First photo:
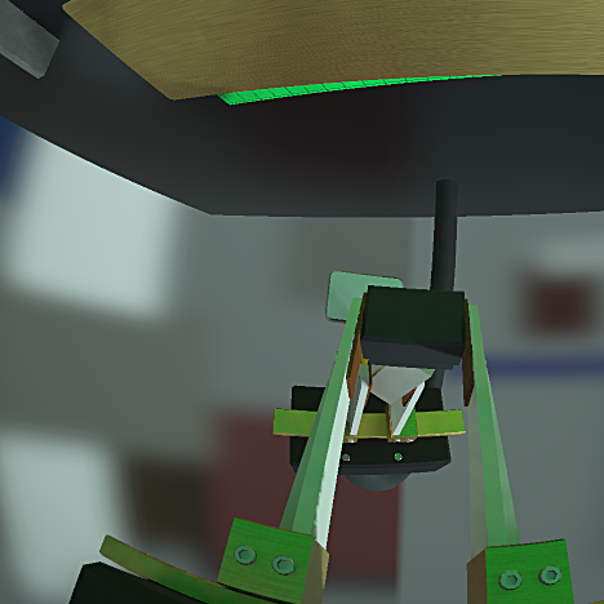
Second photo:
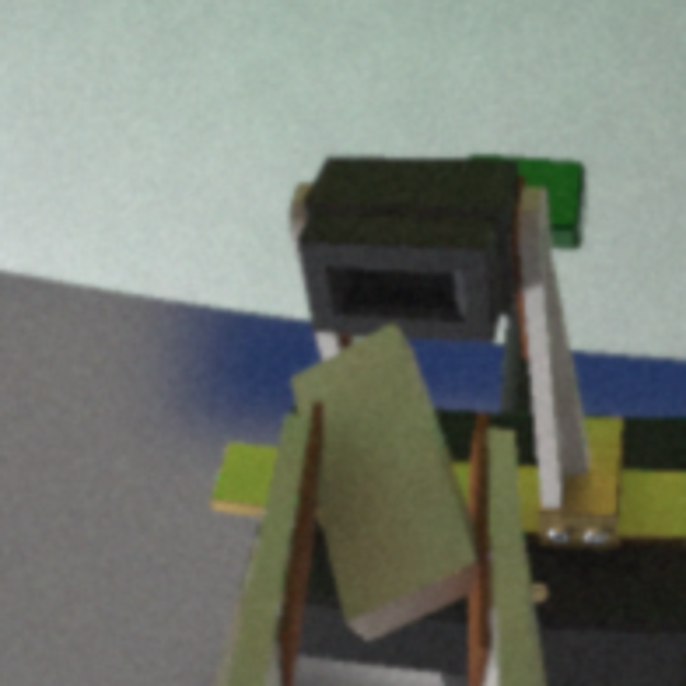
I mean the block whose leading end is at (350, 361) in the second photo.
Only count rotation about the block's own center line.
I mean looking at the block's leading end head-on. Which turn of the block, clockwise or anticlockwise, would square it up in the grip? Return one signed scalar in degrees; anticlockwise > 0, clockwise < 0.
30.8
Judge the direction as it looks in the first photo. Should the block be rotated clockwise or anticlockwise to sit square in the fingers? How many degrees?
30.8 degrees anticlockwise
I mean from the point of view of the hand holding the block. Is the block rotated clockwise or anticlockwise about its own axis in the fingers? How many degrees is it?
30.8 degrees anticlockwise
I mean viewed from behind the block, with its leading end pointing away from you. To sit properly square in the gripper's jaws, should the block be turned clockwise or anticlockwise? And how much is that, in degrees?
30.8 degrees clockwise
